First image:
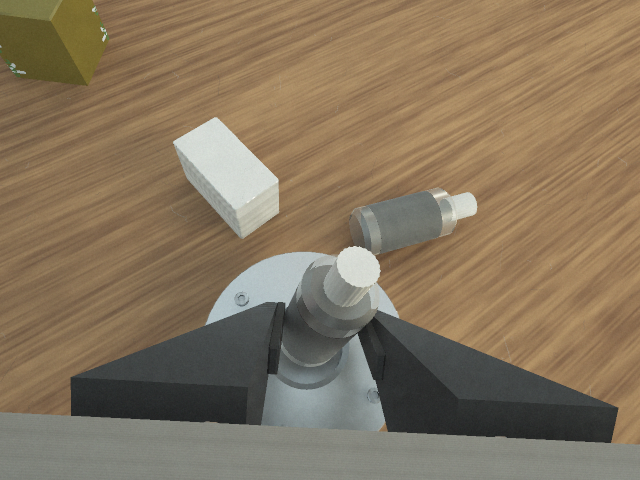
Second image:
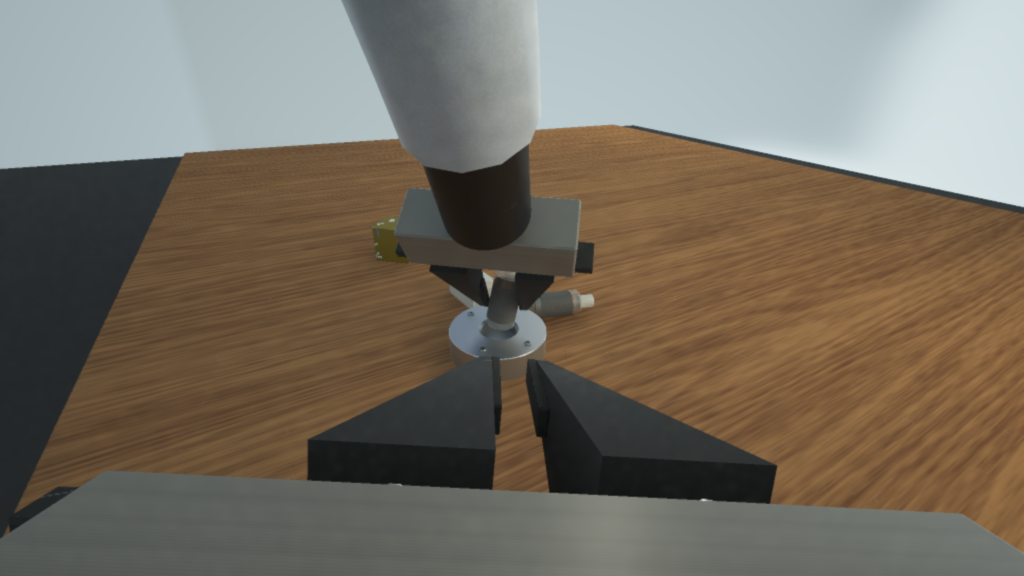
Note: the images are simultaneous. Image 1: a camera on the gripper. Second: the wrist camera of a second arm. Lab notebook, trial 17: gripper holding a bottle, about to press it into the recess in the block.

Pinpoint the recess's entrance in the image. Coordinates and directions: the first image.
[306, 344]
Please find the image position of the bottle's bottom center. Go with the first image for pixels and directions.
[307, 336]
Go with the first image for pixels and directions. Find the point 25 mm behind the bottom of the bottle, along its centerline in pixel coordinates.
[326, 311]
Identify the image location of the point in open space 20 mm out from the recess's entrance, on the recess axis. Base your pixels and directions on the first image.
[310, 331]
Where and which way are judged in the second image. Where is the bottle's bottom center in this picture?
[499, 324]
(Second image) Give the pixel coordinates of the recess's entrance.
[498, 328]
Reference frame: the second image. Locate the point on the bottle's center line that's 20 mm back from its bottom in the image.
[504, 300]
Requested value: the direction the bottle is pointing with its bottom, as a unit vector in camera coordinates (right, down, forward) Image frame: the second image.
[-0.20, 0.89, 0.41]
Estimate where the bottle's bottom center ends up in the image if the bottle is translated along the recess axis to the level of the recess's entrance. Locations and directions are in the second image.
[499, 326]
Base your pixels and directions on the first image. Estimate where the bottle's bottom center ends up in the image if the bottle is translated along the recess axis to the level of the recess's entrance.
[307, 337]
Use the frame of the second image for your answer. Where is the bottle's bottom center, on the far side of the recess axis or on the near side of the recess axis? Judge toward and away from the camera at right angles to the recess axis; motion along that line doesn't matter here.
far side
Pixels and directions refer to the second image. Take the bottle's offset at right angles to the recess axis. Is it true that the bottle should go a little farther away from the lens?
No
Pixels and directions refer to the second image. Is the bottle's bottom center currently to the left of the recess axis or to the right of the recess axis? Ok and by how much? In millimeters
0 mm
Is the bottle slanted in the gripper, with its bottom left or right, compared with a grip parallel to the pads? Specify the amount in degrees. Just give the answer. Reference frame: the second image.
left, 9 degrees
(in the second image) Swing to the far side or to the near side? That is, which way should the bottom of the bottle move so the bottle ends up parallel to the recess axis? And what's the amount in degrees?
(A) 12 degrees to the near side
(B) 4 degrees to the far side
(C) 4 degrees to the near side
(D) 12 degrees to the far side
B
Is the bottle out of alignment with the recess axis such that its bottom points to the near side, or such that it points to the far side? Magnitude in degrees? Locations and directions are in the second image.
near side, 4 degrees
